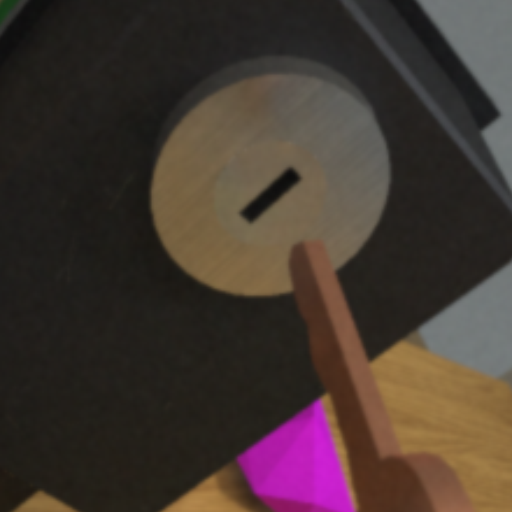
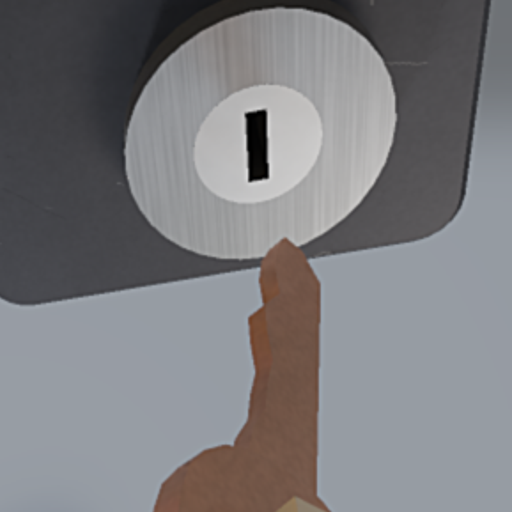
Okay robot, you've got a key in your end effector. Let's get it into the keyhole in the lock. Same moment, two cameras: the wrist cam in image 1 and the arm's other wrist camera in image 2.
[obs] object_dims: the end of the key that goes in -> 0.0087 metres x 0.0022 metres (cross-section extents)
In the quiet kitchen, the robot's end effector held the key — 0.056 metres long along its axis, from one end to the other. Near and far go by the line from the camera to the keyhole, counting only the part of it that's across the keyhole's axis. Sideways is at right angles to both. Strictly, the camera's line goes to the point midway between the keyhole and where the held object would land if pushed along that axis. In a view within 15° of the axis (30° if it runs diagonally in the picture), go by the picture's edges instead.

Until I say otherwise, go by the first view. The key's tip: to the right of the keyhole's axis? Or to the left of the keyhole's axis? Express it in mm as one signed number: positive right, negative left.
1.9
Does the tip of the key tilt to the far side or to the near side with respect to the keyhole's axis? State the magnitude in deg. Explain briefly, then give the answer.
Tip at (299, 254)
30 mm back along its center line: (370, 456)
If it were straight, that would be at (342, 434)
The difference has a component of 30.0 px to the far side
At about 7.1 px/mm, that's 30.0 / 7.1 = 4.2 mm
Its rear end leans asin(4.2 / 30) = 8° that way, so its tip points to the near side
Answer: near side, 8°
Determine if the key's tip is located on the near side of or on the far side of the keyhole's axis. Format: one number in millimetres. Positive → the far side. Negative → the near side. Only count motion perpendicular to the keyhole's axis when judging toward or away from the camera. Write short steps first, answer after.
The first view: tip at (299, 254), keyhole at (270, 195)
The second view: tip at (285, 250), keyhole at (257, 146)
Let g be the gap along the axis, d the offset away from the first view's camera, and s the offset to the right in the first view
s ≈ 1.9 mm
In the first view it looks 7.1 mm out along the axis: 0.52 g + 0.85 d - 0.01 s = 7.1
In the second view it looks 11.1 mm out along the axis: 0.51 g - 0.52 d + 0.69 s = 11.1
Solving: g = 17.1 mm, d = -2.1 mm
Answer: -2.1
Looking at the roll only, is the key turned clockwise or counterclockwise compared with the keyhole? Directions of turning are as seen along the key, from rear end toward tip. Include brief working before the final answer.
Across its tip, its midline runs from (289, 254) to (308, 253)
Matched to the keyhole, that would run from (293, 249) to (305, 259)
So it's rolled about 42° counterclockwise
Answer: counterclockwise
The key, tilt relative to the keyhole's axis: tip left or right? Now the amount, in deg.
left, 4°
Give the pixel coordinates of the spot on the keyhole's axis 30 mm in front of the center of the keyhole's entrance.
(302, 342)
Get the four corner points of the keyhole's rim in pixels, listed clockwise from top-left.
(238, 212), (290, 165), (302, 178), (250, 224)
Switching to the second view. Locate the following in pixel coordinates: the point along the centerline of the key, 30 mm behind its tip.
(274, 449)
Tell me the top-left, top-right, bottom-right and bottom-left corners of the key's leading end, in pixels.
(269, 249), (285, 236), (301, 250), (286, 263)
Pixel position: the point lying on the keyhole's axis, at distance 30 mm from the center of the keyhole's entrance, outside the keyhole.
(292, 305)
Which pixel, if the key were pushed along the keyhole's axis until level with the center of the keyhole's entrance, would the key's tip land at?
(266, 165)
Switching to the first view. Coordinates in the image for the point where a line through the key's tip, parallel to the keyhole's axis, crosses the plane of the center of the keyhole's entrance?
(280, 176)
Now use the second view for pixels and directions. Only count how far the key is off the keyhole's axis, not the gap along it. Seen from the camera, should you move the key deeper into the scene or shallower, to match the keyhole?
Shallower
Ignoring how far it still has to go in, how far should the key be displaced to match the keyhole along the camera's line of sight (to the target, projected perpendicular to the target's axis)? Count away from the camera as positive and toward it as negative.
-2.8 mm
